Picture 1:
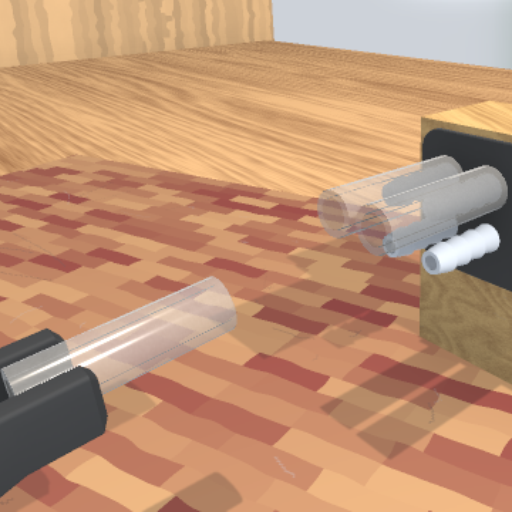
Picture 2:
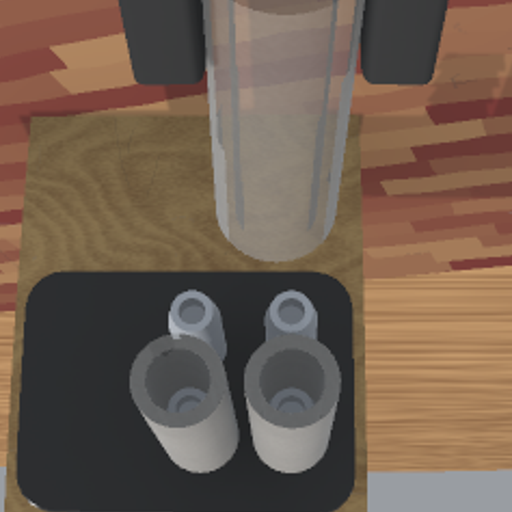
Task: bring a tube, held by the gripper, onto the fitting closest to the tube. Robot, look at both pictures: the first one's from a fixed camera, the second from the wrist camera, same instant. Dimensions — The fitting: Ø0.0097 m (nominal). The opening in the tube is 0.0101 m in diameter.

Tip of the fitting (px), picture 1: [390, 246]
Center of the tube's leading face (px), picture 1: [222, 302]
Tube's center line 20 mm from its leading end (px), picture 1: [150, 336]
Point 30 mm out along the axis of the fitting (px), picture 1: [317, 275]
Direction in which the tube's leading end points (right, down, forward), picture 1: [0.76, -0.30, 0.58]
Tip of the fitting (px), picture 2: [291, 311]
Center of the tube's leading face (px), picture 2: [275, 208]
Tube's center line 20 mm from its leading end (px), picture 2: [278, 127]
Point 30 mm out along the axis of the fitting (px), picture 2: [292, 258]
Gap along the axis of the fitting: 63.3 mm
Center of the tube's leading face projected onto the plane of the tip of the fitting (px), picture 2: [278, 335]
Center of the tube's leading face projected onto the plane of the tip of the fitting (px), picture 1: [395, 236]
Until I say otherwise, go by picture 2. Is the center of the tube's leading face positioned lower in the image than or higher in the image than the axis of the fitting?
Lower
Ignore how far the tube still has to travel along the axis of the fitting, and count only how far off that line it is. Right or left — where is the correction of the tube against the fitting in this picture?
Right
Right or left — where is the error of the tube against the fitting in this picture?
Left
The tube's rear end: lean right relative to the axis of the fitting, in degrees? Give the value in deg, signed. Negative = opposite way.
1
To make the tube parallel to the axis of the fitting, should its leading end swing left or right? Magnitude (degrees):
1° right
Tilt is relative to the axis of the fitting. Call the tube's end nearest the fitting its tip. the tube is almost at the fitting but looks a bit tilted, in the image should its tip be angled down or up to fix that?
its tip should be angled up.
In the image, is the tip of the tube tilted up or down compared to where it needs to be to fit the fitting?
down
